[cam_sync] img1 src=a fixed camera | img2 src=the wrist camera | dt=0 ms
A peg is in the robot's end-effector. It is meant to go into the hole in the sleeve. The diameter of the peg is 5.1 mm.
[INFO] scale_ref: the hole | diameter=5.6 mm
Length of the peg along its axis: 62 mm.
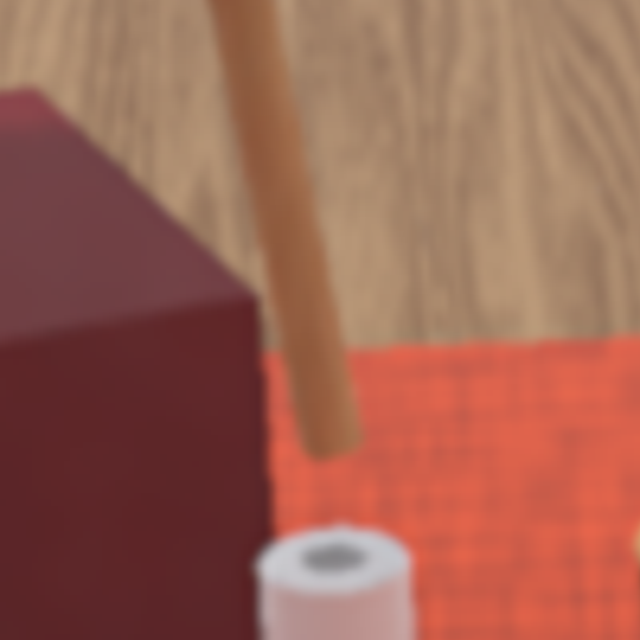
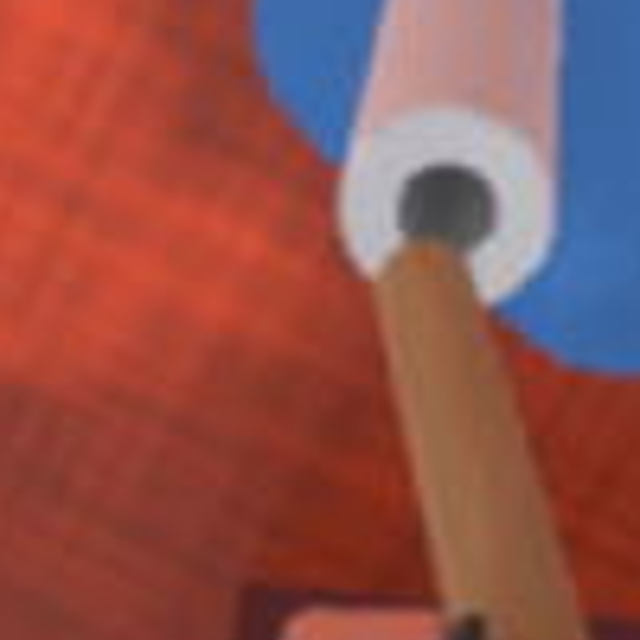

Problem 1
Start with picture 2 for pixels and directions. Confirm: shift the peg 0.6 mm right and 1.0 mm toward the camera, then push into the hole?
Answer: No. Swing the peg's tail end 8° left, pivoting on its tip. Then make that move, and slide it straight in.
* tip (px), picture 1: (332, 444)
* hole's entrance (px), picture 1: (334, 557)
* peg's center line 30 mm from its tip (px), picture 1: (260, 96)
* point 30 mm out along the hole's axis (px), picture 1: (313, 198)
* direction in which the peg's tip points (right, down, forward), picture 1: [0.17, 0.93, 0.33]
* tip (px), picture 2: (424, 285)
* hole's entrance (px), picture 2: (446, 212)
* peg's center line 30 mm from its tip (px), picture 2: (492, 540)
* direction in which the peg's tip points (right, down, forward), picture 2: [-0.14, -0.26, 0.96]
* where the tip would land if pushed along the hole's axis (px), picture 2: (432, 227)
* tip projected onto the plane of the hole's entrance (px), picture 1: (338, 551)
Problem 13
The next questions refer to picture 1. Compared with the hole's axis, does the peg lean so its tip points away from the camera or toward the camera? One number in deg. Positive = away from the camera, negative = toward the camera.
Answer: 3
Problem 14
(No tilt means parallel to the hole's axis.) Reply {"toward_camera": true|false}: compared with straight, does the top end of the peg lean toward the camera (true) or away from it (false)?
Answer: {"toward_camera": true}
